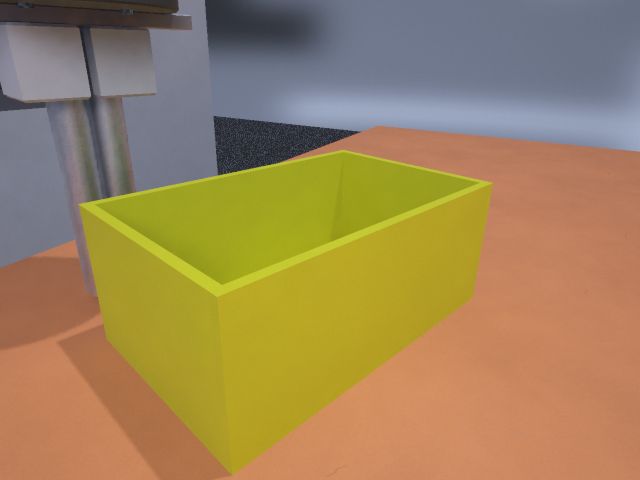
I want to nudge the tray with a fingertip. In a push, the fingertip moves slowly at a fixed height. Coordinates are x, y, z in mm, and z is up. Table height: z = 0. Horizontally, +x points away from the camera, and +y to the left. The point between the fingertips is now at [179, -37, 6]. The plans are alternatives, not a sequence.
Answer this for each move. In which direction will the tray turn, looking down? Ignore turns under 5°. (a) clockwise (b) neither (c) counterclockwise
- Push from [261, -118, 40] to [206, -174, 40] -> a
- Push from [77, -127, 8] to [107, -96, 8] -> a
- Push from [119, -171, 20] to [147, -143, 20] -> b
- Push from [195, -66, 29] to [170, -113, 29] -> b
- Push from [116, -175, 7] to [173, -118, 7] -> b
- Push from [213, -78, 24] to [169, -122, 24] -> b
